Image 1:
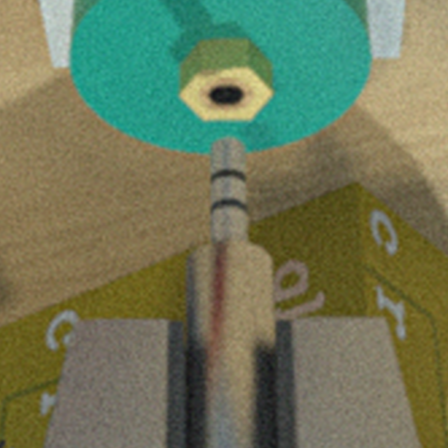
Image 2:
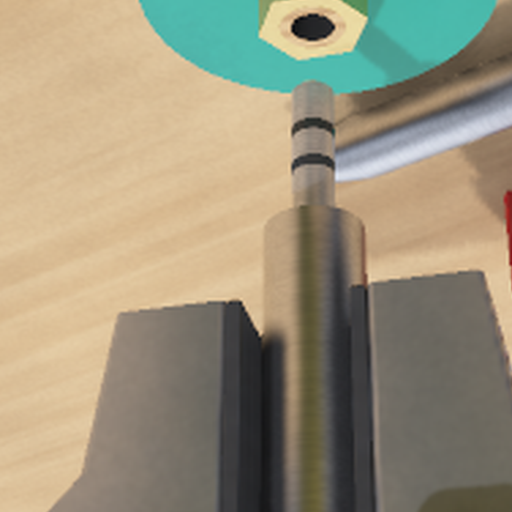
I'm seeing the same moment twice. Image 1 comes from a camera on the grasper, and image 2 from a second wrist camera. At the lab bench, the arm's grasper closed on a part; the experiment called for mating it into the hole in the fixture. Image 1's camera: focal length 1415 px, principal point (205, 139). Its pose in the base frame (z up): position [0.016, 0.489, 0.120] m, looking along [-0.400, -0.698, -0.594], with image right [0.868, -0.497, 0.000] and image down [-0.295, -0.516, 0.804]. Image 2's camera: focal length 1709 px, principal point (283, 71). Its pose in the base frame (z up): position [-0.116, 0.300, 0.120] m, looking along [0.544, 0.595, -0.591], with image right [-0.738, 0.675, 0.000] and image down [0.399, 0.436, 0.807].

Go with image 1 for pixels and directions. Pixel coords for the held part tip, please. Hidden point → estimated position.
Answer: (227, 144)
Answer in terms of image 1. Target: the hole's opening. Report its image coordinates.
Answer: (226, 94)
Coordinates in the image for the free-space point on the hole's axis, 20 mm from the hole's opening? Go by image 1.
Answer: (228, 259)
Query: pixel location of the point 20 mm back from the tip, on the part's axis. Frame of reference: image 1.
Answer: (229, 318)
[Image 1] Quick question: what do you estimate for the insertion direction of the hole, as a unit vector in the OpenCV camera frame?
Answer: [0.00, -0.80, 0.59]
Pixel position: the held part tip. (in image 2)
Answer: (312, 88)
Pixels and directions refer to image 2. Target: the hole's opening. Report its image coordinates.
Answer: (312, 27)
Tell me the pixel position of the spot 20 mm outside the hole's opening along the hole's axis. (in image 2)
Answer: (315, 227)
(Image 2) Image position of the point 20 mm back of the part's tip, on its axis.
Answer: (315, 299)
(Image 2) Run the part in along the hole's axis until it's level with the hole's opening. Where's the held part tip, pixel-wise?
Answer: (311, 27)
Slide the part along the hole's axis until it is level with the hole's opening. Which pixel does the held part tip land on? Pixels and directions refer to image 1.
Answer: (227, 94)
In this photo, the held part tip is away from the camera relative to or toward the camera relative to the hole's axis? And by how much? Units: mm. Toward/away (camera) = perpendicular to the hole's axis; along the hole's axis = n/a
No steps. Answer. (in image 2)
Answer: Away, 0.1 mm
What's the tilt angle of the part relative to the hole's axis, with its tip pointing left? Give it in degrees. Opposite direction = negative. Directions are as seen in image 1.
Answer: 0
